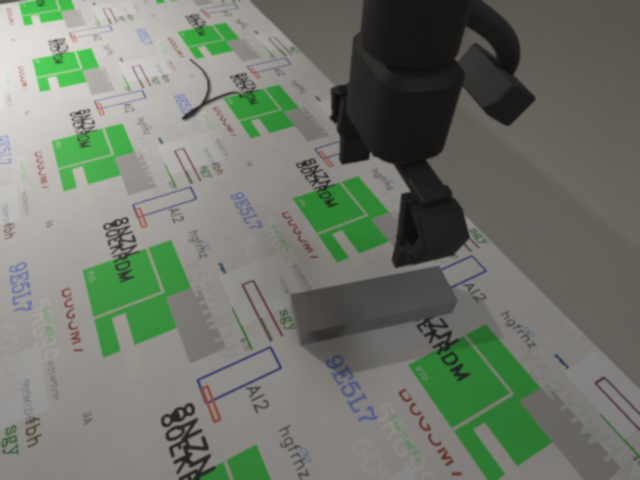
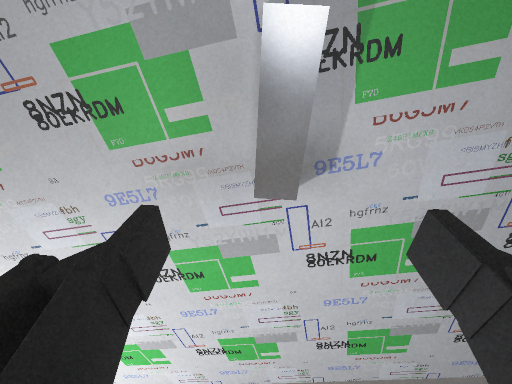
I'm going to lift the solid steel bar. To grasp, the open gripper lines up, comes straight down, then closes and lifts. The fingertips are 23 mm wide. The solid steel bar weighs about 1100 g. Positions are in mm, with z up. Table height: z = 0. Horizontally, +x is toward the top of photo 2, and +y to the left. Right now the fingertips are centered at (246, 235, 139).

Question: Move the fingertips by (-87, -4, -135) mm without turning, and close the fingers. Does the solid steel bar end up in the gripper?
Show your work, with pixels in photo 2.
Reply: Open fingertips: (230, 206) and (320, 207)
Their height above the table: 5 mm
Way in: clear.
Between the pads: nothing. They close 9 mm to the side of it.
Answer: No

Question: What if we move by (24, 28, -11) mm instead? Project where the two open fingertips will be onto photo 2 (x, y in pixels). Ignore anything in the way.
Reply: (92, 160) and (347, 163)

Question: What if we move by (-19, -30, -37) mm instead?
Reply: (247, 212) and (421, 214)

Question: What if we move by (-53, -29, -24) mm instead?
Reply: (245, 269) and (410, 273)

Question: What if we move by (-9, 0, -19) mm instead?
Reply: (183, 215) and (386, 219)
